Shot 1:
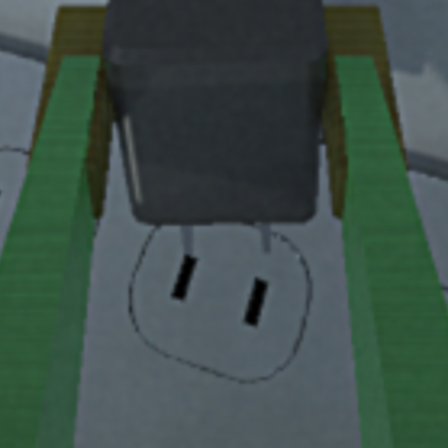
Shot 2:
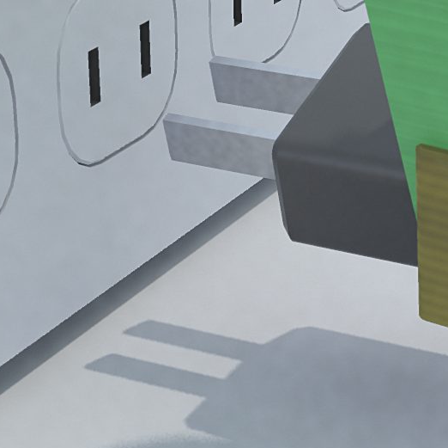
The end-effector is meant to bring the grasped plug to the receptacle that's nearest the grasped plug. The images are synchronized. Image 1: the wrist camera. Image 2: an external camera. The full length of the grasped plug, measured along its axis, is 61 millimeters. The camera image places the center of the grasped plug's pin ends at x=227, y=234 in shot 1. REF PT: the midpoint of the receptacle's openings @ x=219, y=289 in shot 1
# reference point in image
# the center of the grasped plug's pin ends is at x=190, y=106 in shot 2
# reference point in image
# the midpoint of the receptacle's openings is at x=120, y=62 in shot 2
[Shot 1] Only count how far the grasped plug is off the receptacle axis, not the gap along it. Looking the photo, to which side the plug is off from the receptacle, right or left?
Right
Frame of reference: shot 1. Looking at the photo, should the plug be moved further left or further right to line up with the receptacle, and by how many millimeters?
Further left, 2.0 mm
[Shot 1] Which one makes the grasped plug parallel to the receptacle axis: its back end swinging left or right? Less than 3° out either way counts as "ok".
ok
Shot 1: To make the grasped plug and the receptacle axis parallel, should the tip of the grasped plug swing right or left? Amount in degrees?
0°
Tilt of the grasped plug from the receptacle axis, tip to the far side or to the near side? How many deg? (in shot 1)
near side, 1°
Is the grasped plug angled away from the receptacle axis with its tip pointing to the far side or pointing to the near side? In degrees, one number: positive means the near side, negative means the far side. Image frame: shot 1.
1
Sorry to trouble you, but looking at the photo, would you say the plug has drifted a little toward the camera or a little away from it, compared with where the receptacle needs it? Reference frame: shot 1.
away
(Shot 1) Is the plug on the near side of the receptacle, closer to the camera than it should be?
No
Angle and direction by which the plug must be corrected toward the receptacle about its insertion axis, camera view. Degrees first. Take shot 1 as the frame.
18° clockwise
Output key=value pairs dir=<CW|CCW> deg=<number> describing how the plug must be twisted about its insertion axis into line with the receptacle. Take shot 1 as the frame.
dir=CW deg=18
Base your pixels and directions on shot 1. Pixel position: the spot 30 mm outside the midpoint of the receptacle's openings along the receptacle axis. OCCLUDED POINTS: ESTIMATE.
x=212, y=201
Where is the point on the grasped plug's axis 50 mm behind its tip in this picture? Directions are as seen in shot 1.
x=216, y=52
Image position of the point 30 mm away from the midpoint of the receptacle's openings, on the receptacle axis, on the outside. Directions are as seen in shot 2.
x=331, y=93
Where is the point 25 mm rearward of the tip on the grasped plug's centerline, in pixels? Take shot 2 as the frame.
x=371, y=137
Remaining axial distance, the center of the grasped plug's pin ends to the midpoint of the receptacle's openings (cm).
1.05 cm
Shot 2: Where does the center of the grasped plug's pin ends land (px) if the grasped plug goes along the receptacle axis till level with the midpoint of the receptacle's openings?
x=120, y=95
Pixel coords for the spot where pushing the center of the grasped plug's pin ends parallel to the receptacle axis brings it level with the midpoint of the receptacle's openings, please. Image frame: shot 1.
x=229, y=263
